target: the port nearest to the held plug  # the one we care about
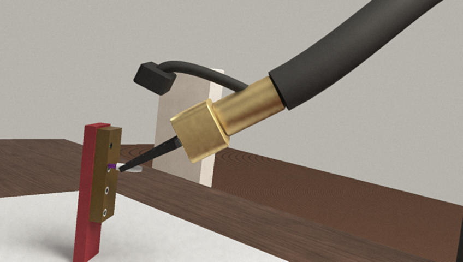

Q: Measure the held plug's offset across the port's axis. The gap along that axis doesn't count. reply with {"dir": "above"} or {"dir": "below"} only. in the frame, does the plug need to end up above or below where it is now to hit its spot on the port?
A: {"dir": "below"}
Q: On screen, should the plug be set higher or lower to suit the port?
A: lower
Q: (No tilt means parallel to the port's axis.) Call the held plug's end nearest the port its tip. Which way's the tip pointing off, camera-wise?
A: Toward the camera.
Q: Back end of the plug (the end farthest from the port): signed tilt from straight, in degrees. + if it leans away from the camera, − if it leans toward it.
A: 7°
